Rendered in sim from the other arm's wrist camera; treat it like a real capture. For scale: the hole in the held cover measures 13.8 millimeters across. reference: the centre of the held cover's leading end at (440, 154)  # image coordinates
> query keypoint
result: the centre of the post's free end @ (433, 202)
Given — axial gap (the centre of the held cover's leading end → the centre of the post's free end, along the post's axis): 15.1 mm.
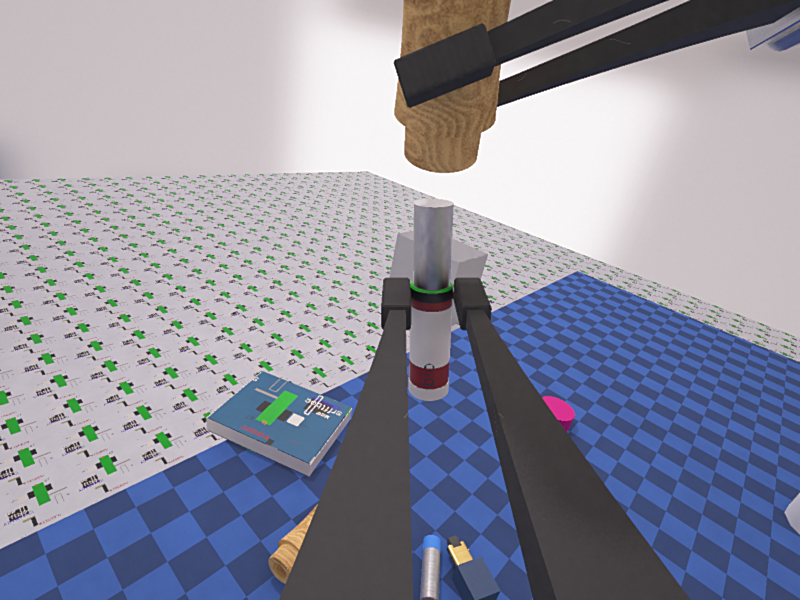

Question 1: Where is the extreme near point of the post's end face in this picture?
(433, 207)

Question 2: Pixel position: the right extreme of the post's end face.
(453, 203)

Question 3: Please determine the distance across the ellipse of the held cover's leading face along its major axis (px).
73 px

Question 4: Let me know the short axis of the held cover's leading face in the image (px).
36 px

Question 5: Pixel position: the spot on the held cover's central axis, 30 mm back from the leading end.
(451, 49)

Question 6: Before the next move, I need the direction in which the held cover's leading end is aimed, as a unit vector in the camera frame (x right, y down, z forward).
[-0.03, 0.69, 0.73]

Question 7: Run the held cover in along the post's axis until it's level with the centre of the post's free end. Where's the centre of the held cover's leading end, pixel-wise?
(438, 202)

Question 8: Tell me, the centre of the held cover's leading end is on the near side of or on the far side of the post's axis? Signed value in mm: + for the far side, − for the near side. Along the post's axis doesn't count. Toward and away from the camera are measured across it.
1

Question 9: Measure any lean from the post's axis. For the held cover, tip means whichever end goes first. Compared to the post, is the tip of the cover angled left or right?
Left.

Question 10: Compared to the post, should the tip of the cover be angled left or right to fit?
Right.

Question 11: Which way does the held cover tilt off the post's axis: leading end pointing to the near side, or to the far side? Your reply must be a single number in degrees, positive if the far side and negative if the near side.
21.5

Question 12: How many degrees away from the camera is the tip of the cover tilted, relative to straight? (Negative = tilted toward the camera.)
21.5°

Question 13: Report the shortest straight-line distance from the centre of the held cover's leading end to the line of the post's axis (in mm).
2 mm
